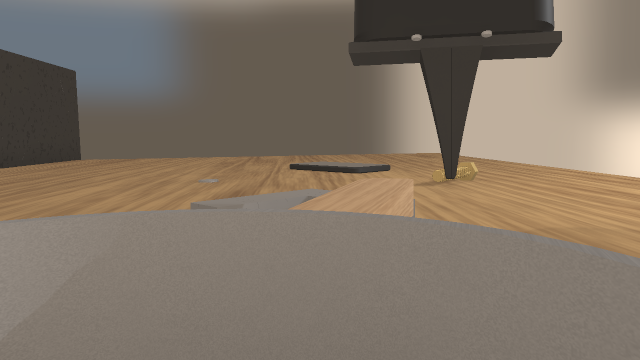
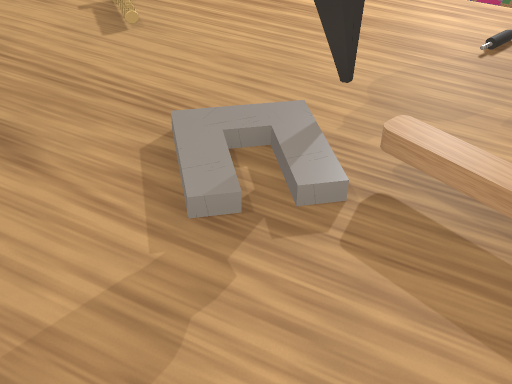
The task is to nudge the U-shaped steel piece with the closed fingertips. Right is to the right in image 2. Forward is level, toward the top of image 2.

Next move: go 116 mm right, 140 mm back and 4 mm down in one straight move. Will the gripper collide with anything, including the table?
Yes
